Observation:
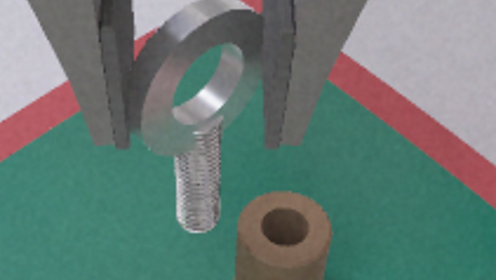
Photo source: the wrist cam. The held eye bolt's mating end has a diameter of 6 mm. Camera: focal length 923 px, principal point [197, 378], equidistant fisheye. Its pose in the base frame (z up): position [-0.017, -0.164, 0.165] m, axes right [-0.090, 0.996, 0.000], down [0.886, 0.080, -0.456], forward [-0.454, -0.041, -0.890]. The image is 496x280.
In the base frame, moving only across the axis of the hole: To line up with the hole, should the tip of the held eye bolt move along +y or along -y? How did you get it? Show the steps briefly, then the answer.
Move right ≈ 12.2 mm, along [-0.01, 1.00, 0.00]
Move farther from the camera ≈ 0.8 mm, along [-1.00, -0.01, 0.00]
y: 12.2 × 1.0 + 0.8 × -0.01 = 12.2 mm
Answer: +y
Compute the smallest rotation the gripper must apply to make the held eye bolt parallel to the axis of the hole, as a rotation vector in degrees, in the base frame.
[0, 0, 0]
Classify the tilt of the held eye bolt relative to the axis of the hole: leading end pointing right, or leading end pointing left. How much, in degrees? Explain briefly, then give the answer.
Leading end at [197, 217]
30 mm back along its center line: [198, 58]
If it were straight, that would be at [198, 58]
The difference has a component of 0.0 px left
At about 8.88 px/mm, that's 0.0 / 8.88 = 0.0 mm
Its upper end leans asin(0.0 / 30) = 0° that way
Answer: 0 degrees
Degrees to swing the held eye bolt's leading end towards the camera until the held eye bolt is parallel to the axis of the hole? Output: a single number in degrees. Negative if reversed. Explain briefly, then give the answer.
If it were straight, the held eye bolt would be seen about 37° from end-on
It's seen about 37° from end-on
Its upper end leans 37 - 37 = 0°
Answer: 0
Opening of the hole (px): [285, 226]
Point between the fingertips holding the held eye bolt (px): [197, 86]
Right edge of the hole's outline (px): [309, 228]
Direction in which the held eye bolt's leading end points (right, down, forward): [0.00, 0.46, 0.89]
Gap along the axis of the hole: 1.9 mm
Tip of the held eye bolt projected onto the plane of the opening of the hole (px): [197, 225]
